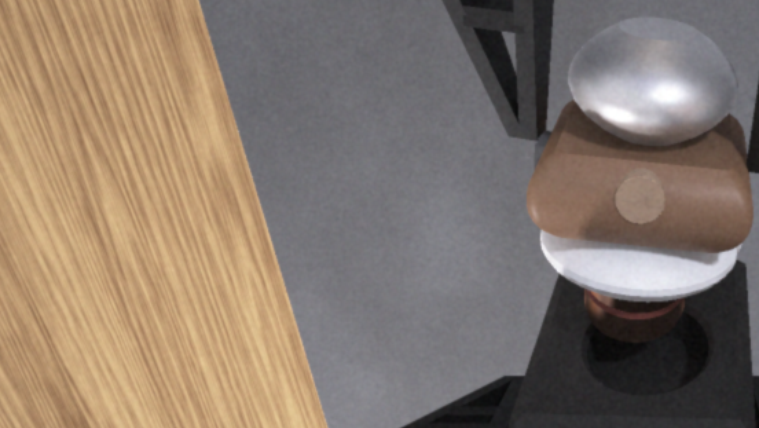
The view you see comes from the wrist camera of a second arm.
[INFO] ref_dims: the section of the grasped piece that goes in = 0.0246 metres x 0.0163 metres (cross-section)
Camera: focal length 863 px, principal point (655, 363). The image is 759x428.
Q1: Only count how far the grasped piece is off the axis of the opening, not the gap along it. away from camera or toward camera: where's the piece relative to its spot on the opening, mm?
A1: away from camera, 8.3 mm
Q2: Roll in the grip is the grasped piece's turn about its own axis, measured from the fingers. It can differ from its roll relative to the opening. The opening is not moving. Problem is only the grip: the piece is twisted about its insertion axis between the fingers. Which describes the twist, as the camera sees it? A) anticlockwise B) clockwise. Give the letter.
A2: A
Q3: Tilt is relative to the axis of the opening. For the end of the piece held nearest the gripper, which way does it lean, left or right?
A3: right
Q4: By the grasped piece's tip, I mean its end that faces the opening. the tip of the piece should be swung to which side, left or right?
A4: right
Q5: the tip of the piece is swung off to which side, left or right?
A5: left
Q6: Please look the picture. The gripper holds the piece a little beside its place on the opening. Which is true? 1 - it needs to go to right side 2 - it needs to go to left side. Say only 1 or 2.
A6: 1
